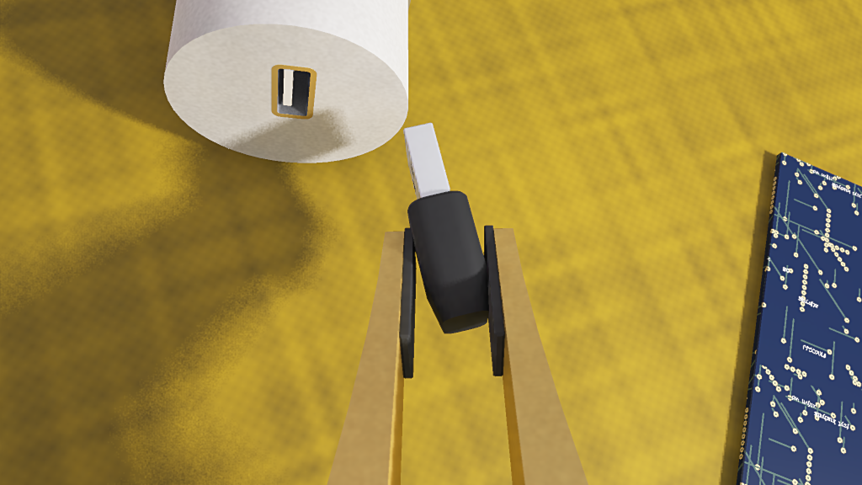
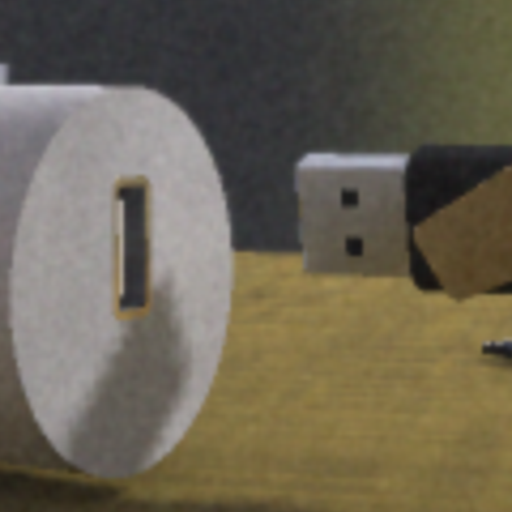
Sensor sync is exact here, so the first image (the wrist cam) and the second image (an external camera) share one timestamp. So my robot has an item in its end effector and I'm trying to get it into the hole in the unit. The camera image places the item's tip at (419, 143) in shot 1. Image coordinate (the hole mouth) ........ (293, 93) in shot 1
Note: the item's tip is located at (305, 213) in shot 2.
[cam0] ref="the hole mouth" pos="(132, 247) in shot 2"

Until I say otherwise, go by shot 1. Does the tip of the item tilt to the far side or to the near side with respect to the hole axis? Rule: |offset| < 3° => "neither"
neither
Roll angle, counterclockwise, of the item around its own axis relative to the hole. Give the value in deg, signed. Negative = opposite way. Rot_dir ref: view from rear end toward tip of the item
14
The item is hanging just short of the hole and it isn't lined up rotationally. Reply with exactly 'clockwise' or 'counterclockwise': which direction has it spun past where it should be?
counterclockwise
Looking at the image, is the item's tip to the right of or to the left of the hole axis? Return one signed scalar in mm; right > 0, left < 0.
20.2
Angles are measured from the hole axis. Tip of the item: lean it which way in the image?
Right
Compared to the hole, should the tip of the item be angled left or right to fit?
Right.
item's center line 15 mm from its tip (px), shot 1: (441, 229)
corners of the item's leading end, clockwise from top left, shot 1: (402, 127), (432, 121), (434, 157), (407, 163)
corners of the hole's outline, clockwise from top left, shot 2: (117, 186), (145, 184), (145, 307), (118, 311)
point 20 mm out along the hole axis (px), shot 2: (305, 258)
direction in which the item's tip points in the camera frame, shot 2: [-0.91, 0.02, 0.41]
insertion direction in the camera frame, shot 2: [-0.80, 0.02, 0.60]
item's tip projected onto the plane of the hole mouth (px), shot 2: (236, 210)
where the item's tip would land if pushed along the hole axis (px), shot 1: (418, 98)
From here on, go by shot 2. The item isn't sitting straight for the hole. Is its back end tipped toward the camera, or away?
Away
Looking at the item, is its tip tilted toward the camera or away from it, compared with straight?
toward
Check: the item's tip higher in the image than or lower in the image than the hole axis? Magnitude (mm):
higher, 4.4 mm
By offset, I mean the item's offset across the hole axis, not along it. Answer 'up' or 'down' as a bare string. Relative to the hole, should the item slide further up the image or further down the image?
down
